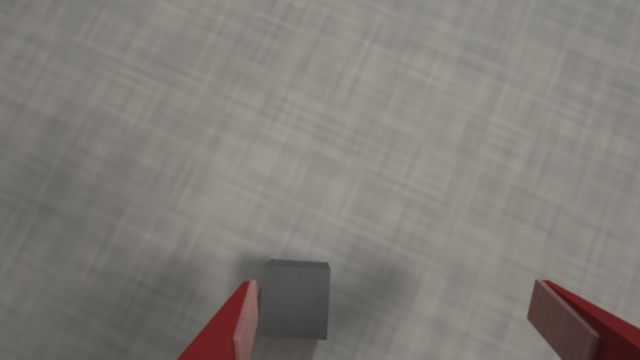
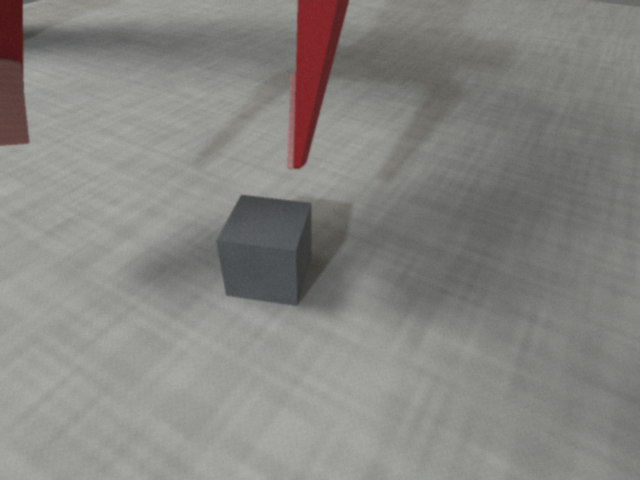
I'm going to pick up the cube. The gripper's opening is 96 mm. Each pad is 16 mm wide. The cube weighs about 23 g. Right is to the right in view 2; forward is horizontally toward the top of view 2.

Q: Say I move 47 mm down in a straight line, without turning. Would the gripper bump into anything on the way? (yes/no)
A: yes
